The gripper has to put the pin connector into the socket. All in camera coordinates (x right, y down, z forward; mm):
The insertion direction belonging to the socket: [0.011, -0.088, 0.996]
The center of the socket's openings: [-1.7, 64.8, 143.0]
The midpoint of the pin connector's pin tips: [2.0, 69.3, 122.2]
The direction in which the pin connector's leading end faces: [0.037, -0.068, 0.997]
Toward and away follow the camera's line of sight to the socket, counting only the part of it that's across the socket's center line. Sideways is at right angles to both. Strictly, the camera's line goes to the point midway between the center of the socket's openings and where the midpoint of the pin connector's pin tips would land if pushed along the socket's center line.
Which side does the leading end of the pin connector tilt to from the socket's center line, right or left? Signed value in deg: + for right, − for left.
2
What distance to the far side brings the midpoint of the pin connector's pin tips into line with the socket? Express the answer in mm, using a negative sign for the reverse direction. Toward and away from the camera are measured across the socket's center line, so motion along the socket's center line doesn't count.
-2.6
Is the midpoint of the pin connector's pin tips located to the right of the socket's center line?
Yes
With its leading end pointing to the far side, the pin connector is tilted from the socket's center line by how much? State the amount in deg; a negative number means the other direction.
1
